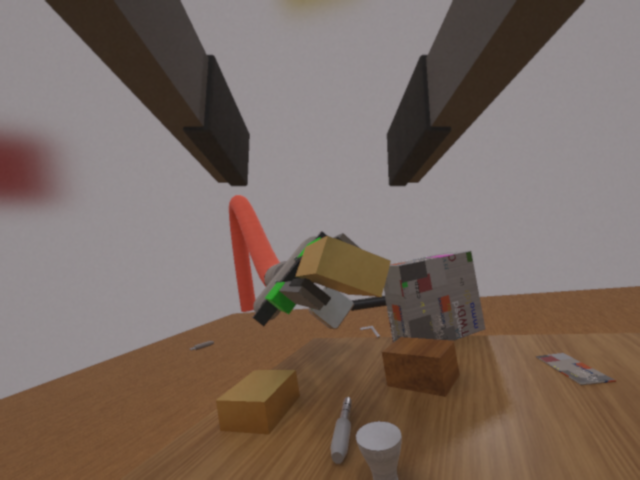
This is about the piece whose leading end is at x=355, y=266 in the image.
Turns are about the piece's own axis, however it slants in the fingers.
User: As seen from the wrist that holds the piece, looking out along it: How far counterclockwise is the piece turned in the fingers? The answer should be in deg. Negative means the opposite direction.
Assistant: -20
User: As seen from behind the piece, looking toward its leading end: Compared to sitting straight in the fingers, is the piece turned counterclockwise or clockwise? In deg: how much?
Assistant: Clockwise, 20°
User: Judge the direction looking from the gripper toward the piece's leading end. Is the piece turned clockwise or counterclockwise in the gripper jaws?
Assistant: Clockwise
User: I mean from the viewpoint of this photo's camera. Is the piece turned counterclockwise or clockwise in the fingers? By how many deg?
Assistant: Counterclockwise, 20°
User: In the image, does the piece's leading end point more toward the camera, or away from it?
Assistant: Toward
